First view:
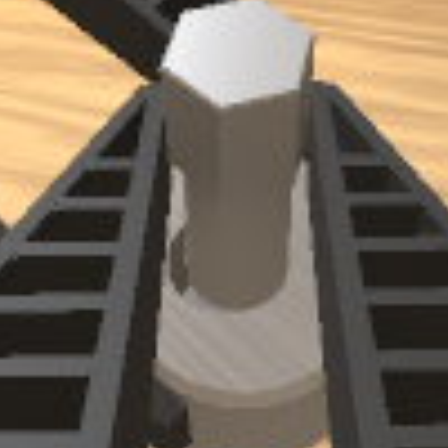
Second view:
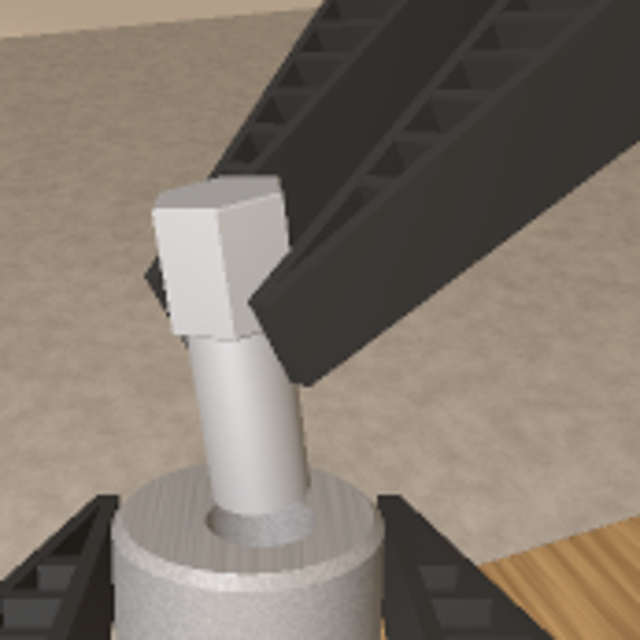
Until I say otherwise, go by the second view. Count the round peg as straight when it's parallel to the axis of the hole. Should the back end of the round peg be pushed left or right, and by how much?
Right, 7.6°
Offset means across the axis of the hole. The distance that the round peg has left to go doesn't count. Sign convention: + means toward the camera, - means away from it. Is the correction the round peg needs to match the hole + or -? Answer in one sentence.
The correction is +.
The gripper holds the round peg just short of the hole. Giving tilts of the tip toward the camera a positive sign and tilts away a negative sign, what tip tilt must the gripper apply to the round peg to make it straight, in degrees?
+5.3°
